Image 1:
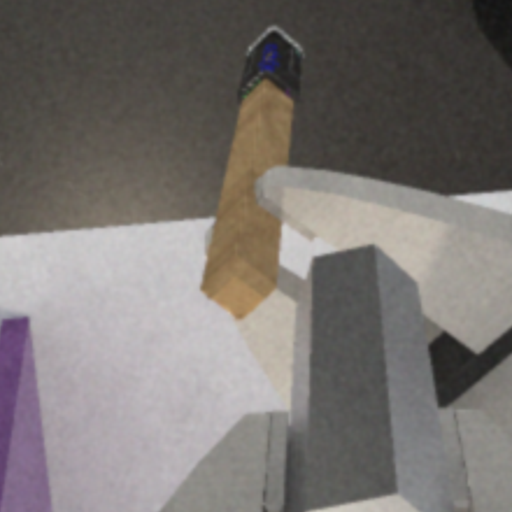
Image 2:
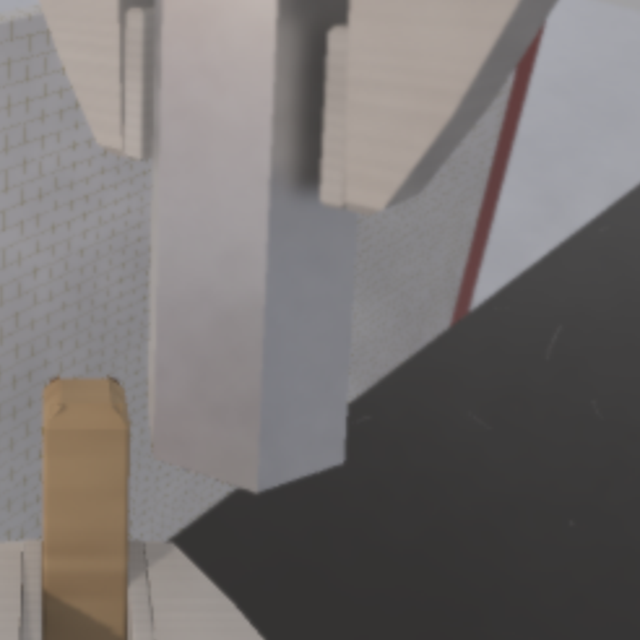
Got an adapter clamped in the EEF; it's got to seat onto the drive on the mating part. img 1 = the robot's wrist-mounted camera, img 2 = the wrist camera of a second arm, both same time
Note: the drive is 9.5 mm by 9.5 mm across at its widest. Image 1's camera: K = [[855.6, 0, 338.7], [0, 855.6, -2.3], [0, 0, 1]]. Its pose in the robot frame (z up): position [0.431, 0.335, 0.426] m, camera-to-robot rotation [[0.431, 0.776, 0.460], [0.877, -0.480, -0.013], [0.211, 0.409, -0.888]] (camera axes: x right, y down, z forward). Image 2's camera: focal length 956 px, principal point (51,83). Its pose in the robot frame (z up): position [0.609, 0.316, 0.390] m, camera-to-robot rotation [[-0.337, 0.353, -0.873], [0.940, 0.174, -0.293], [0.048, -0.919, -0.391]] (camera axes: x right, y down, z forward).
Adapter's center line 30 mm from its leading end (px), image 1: (363,441)
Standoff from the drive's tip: 2.2 mm
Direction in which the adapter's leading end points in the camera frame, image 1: [-0.01, -0.30, 0.95]
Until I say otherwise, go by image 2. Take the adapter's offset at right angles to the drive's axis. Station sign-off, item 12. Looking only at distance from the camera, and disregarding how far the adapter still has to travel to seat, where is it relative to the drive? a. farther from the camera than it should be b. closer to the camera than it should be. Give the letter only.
b
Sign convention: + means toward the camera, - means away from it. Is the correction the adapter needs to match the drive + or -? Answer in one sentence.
The correction is -.
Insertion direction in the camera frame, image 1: [-0.01, -0.30, 0.95]
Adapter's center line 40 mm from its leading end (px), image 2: (255,29)
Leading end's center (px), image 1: (356,294)
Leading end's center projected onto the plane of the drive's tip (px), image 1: (355,285)
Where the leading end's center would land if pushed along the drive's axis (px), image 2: (239,454)
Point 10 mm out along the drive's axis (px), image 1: (230,336)
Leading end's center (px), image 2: (240,434)
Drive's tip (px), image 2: (85,390)
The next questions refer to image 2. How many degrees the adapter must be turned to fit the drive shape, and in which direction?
27.2° clockwise
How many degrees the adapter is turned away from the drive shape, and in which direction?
27.2° counterclockwise
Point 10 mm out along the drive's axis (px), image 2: (85,306)
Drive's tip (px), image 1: (237,295)
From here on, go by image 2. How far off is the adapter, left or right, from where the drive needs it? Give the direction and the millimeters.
16.2 mm right
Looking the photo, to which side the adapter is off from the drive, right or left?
Right
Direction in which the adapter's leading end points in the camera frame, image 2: [0.00, 0.98, 0.17]
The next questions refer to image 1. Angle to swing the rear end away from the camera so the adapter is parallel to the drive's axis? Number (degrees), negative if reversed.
0.0
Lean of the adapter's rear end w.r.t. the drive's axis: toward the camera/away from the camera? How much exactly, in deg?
0.0°
